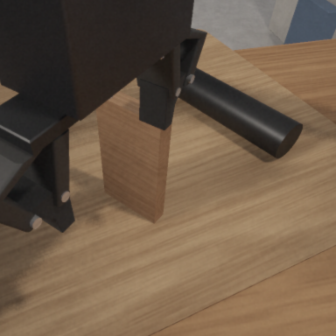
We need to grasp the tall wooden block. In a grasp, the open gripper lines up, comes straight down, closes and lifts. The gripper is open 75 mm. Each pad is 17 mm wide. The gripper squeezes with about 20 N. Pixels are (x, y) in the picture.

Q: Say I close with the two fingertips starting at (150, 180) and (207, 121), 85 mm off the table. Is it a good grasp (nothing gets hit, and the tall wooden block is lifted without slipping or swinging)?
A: No.
